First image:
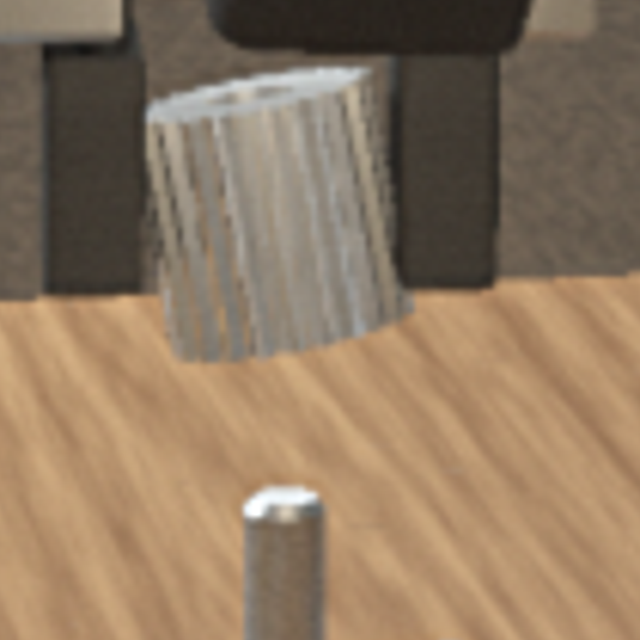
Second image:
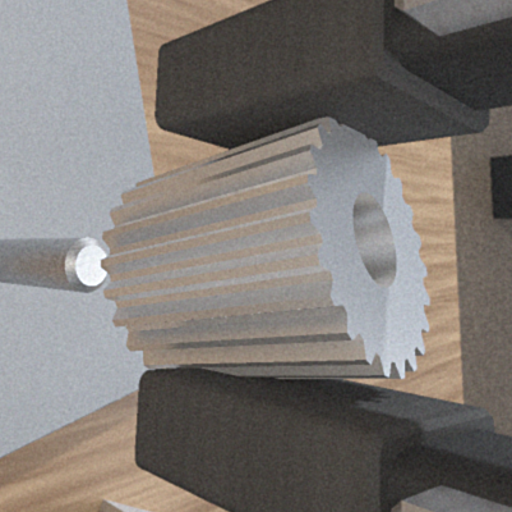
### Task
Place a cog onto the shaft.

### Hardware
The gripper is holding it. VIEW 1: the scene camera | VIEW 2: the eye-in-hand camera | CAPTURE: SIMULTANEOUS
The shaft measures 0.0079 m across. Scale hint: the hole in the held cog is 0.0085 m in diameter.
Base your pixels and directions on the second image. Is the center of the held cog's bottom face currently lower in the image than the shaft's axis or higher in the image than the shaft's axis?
lower
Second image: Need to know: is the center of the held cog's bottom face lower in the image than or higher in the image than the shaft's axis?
lower
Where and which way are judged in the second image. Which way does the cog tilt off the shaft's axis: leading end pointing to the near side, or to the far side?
near side
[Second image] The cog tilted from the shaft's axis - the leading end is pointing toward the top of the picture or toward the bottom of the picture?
down
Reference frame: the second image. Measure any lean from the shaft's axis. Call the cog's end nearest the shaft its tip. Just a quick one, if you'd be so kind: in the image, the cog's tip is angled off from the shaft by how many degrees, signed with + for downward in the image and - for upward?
+10.6°
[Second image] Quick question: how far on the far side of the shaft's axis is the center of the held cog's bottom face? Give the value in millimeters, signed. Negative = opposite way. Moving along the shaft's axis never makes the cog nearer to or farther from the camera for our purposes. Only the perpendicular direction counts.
-0.5
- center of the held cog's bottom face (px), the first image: (293, 331)
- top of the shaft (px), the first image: (285, 496)
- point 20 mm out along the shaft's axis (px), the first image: (286, 293)
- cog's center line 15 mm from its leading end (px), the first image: (264, 178)
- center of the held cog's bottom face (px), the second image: (172, 275)
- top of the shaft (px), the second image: (92, 265)
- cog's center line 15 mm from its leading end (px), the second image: (290, 254)
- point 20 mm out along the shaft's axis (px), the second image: (198, 271)
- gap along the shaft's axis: 16.4 mm
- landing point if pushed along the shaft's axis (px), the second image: (89, 269)
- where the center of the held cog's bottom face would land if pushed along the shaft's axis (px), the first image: (292, 498)
